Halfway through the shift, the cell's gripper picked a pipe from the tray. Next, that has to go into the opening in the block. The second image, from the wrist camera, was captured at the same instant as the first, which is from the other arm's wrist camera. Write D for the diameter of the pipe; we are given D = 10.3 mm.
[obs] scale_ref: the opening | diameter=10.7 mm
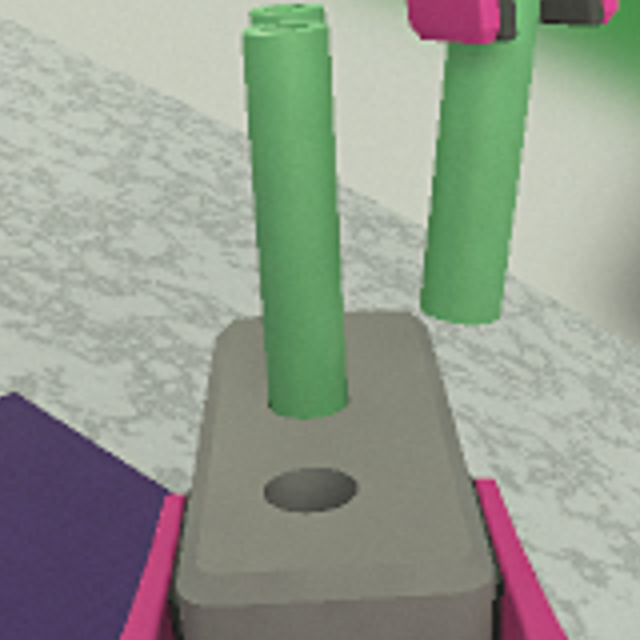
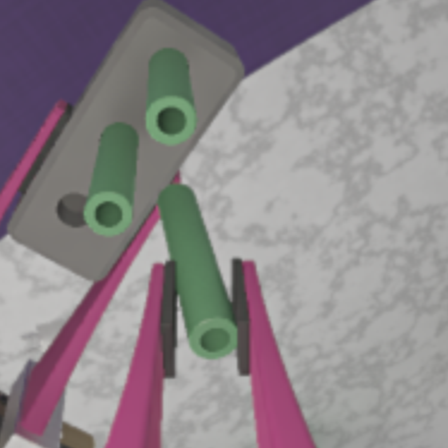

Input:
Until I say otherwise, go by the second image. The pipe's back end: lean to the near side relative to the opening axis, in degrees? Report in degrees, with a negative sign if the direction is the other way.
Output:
-3

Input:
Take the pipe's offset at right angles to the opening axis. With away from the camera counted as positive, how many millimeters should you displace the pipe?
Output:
11.2 mm

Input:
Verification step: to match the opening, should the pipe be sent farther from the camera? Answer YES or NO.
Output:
YES

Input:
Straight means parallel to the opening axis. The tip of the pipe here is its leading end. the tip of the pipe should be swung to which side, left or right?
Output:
right

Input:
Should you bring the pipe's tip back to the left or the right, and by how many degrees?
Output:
The right, 6°
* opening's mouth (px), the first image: (310, 489)
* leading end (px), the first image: (459, 310)
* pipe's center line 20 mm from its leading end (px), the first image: (478, 155)
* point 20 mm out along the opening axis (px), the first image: (300, 322)
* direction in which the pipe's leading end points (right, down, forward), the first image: [-0.07, 0.86, 0.50]
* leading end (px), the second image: (176, 200)
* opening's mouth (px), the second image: (75, 210)
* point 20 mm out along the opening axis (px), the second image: (67, 241)
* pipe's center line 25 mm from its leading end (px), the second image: (190, 249)
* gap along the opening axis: 12.4 mm
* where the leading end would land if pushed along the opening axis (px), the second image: (175, 183)
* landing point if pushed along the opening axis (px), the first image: (460, 400)
